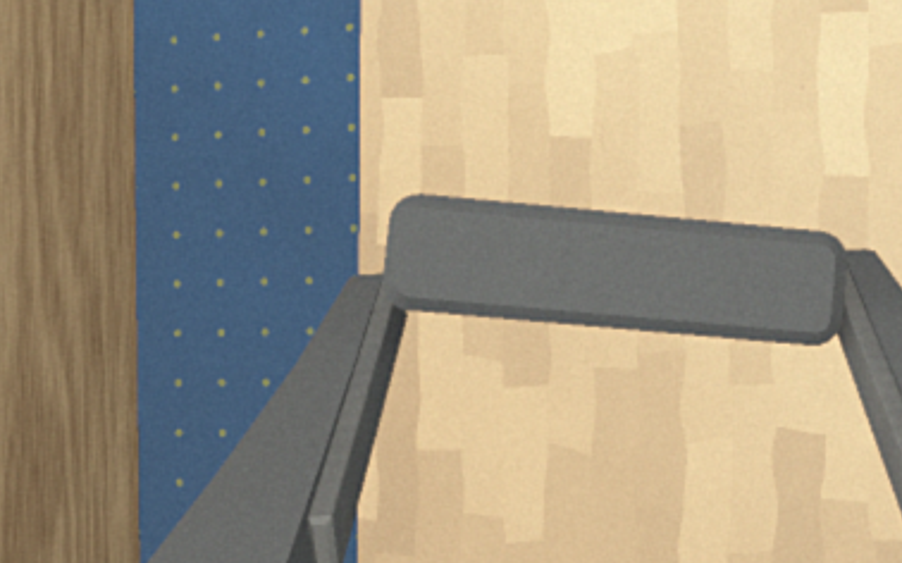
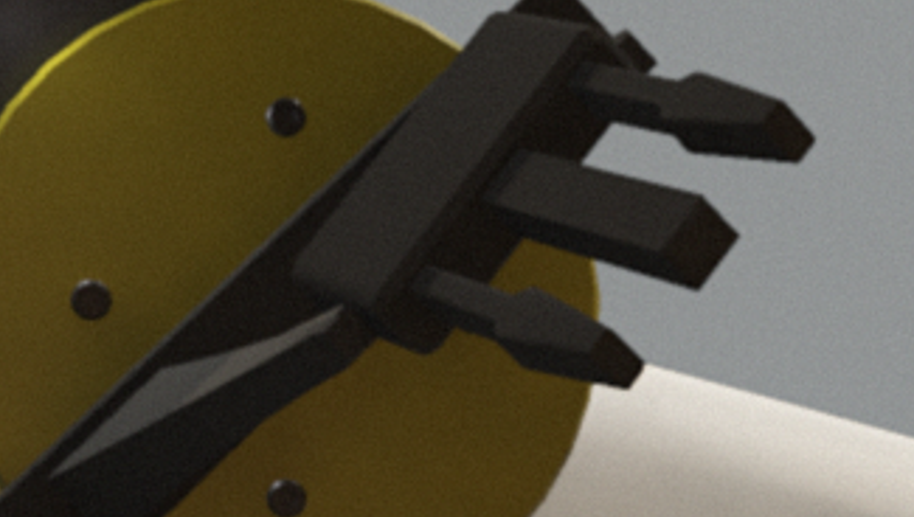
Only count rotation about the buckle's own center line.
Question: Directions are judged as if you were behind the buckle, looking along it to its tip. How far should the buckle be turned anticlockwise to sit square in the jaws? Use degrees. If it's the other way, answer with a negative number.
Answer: 8.1
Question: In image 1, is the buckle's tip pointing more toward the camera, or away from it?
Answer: Away
